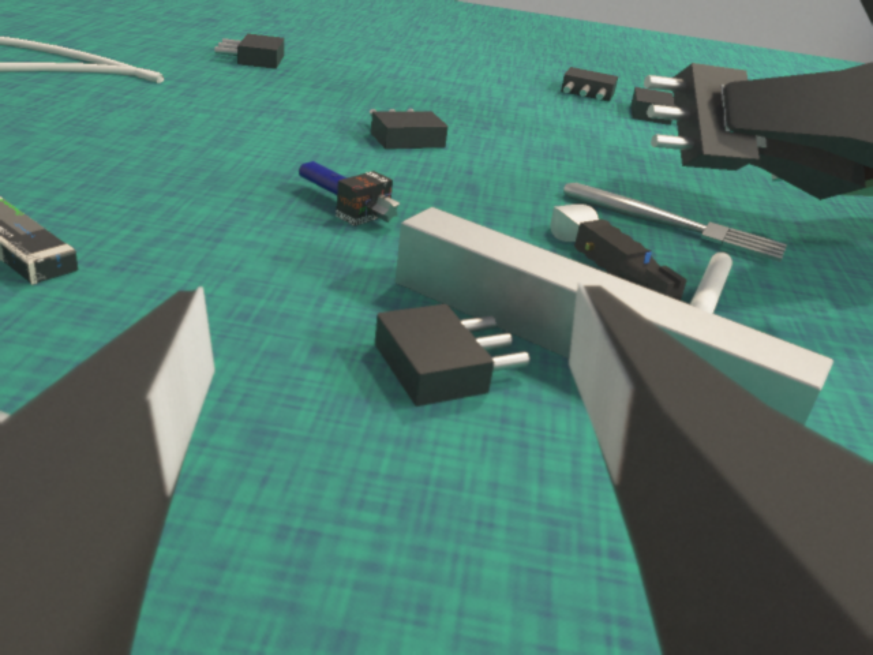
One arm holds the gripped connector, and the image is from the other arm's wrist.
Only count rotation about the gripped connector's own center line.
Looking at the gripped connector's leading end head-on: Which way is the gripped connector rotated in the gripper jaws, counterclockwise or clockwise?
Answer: Counterclockwise
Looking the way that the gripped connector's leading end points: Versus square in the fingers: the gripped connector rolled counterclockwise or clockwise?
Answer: Clockwise
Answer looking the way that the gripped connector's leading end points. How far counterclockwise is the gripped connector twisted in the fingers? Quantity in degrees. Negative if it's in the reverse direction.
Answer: -5
